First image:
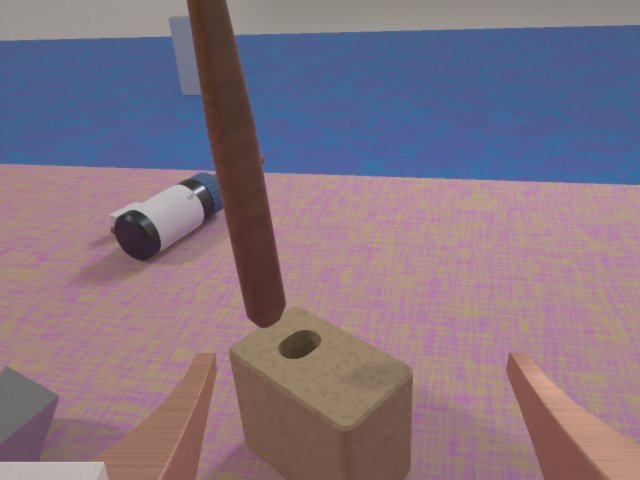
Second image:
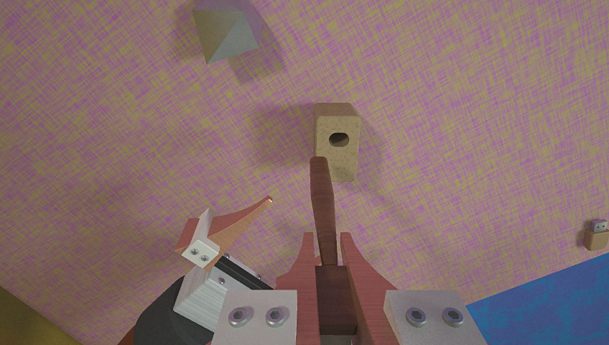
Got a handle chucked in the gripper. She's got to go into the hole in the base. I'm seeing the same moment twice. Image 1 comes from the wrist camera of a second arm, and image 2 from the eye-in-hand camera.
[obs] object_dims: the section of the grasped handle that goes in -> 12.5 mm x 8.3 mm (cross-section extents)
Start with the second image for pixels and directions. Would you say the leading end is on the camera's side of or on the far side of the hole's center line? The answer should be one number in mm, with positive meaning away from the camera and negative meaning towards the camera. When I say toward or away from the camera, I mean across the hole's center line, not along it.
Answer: 3
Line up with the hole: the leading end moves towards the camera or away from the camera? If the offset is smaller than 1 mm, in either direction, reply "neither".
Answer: towards
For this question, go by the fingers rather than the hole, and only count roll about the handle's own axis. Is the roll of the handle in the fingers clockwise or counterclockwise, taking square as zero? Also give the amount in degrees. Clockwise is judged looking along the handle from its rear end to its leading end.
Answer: 0°
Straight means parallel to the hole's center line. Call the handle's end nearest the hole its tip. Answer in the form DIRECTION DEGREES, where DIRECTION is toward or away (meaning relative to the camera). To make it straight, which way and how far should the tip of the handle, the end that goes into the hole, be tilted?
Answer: toward 4
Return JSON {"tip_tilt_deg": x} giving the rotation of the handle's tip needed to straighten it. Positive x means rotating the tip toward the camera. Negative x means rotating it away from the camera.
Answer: {"tip_tilt_deg": 4}
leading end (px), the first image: (268, 320)
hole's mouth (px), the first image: (299, 344)
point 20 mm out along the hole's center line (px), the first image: (294, 295)
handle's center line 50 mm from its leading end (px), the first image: (236, 156)
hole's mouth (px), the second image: (339, 139)
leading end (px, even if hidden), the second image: (318, 160)
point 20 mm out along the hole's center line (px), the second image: (341, 149)
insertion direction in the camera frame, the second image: [0.00, -0.43, 0.90]
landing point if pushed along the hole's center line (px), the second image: (317, 148)
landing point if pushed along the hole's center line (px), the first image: (276, 380)
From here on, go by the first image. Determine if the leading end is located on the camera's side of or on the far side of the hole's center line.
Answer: camera's side
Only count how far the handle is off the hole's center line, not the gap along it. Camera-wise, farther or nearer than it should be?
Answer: Nearer
